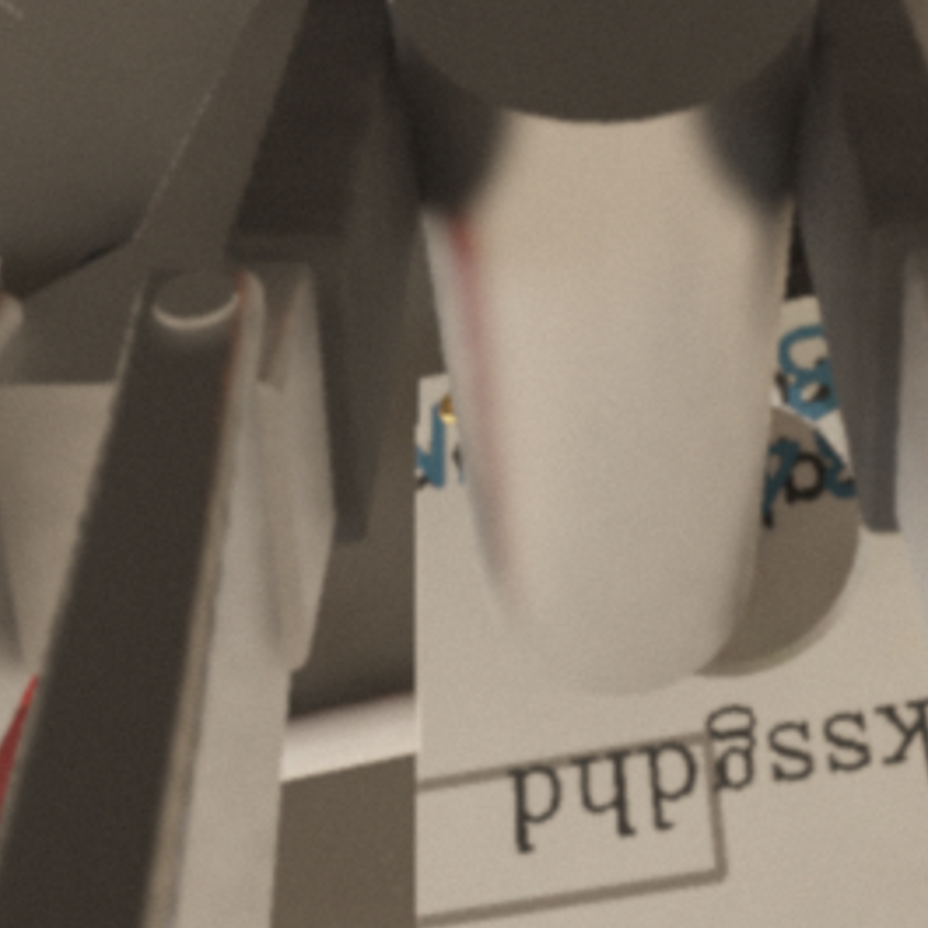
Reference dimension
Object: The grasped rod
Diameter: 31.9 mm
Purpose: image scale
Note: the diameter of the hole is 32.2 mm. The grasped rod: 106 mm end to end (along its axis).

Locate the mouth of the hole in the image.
(726, 517)
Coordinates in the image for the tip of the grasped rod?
(615, 548)
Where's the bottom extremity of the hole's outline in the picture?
(734, 658)
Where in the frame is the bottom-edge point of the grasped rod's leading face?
(617, 696)
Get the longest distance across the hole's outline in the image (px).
273 px
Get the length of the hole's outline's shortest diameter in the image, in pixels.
255 px
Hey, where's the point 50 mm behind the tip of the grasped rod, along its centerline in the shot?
(610, 328)
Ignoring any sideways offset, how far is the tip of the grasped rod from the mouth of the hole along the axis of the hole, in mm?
10.9 mm
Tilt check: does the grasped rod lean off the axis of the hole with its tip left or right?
left
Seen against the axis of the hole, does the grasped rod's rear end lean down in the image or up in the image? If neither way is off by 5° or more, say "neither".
neither
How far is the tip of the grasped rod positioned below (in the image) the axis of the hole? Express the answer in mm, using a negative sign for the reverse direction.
6.6
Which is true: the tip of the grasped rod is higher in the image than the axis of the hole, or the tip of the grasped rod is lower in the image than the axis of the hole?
lower
